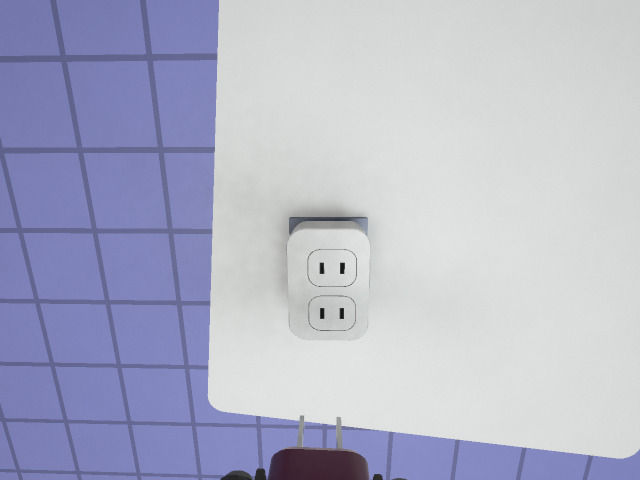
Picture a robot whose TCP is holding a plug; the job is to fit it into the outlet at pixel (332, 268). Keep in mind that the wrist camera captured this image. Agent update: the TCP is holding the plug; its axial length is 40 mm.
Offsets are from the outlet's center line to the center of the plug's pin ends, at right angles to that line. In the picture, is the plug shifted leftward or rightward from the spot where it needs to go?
It's shifted leftward.
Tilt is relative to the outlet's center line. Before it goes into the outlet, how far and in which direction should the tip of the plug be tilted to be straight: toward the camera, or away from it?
8.4° away from the camera
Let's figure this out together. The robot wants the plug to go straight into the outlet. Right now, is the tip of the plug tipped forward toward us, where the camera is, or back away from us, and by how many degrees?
Forward toward us, 8.4 degrees.
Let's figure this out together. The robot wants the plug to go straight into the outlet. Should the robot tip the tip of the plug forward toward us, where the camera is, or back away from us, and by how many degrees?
Back away from us, 8.4 degrees.
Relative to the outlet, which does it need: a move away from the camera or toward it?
toward
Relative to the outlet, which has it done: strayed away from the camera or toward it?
away
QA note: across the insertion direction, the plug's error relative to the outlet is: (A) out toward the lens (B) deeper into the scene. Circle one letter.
B
